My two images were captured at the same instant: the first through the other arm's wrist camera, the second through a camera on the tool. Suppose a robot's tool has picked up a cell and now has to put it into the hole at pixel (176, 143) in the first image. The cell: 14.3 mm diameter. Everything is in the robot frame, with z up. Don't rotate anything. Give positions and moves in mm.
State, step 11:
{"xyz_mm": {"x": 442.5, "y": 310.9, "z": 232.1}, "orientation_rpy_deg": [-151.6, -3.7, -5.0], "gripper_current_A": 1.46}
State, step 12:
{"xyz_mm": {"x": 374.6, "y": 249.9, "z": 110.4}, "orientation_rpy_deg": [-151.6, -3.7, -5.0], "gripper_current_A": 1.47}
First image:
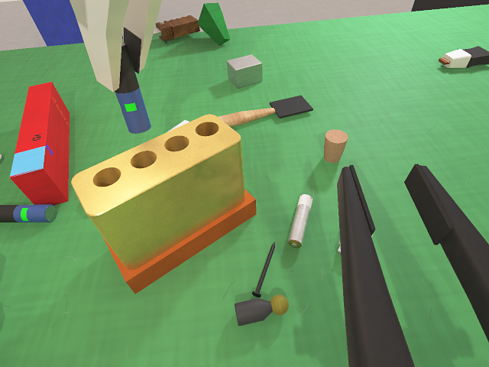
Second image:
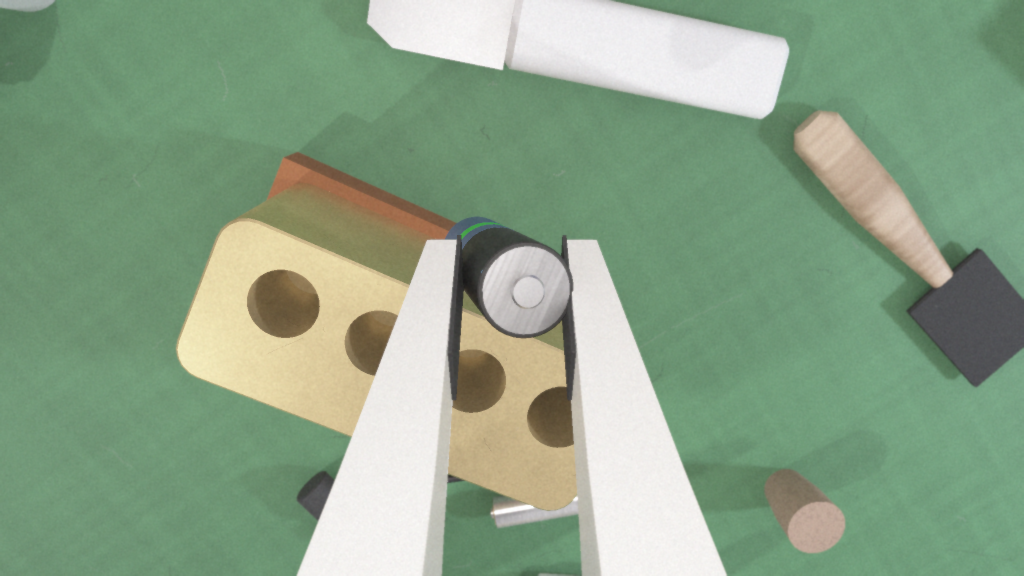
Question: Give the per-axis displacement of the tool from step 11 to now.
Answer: {"x": -67.9, "y": -61.0, "z": -121.7}
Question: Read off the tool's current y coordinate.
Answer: 249.9
